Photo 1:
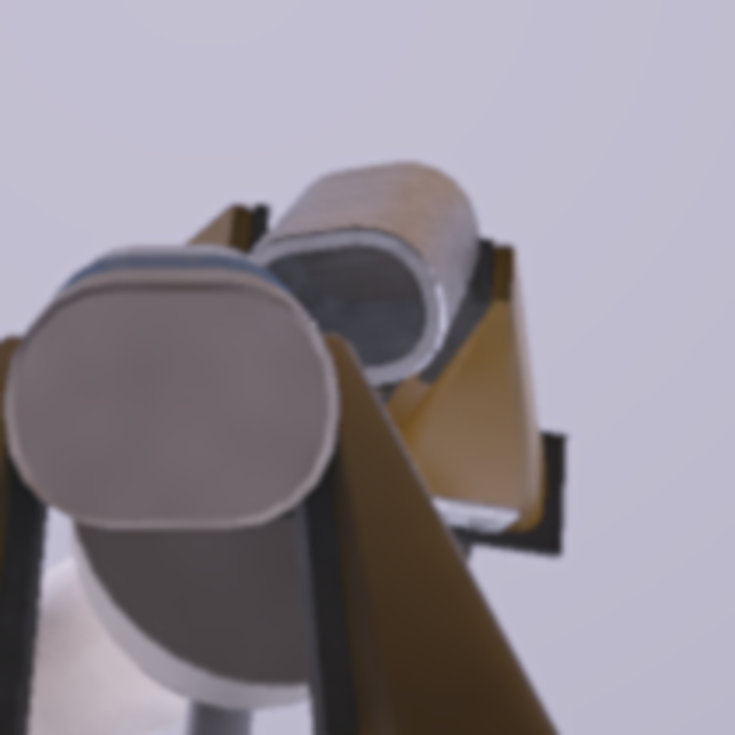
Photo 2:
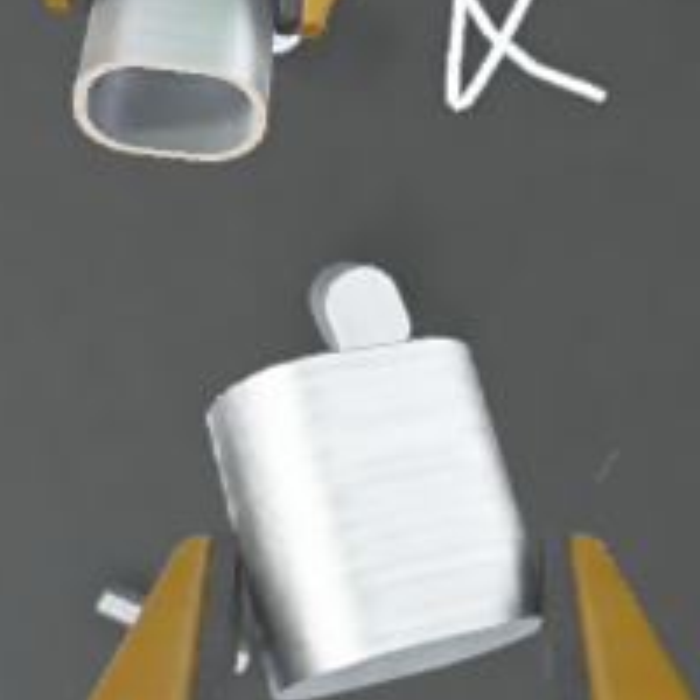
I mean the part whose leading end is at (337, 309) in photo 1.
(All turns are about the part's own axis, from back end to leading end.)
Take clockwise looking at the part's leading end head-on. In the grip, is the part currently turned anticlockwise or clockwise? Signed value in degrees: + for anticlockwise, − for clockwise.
+23
